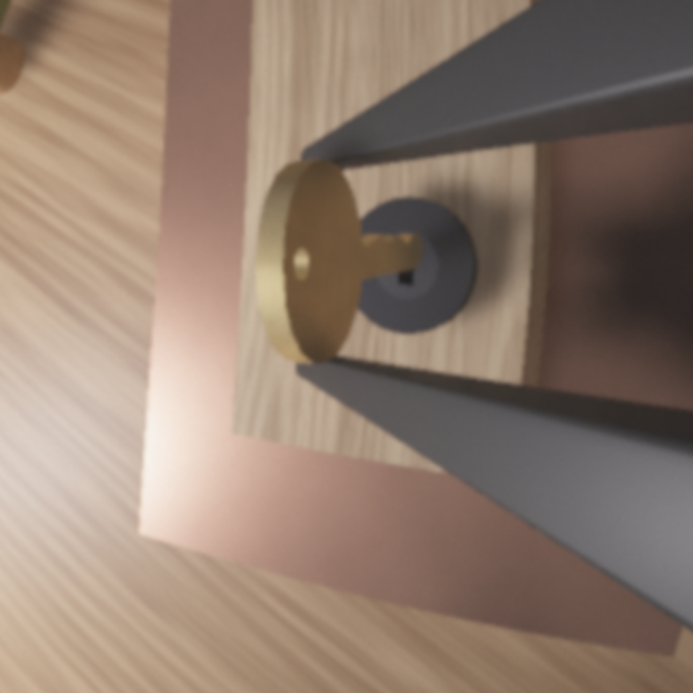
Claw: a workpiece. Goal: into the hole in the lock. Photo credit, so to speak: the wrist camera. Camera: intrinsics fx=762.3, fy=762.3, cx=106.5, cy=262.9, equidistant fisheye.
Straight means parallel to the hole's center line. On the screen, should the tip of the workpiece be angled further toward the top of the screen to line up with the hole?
No
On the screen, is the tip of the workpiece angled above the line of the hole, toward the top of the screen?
Yes
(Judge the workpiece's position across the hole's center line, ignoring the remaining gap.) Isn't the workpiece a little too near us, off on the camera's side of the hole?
Yes
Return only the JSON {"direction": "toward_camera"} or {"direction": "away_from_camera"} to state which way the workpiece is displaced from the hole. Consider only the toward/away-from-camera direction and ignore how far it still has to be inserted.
{"direction": "toward_camera"}
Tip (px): [416, 248]
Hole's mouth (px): [406, 265]
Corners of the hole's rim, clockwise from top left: [399, 245], [415, 246], [413, 285], [397, 284]
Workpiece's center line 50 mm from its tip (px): [305, 262]
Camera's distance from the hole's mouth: 14.7 cm
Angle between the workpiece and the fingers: 58.2°
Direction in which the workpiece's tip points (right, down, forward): [0.64, -0.05, 0.77]
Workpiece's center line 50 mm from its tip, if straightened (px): [314, 236]
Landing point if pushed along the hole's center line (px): [419, 249]
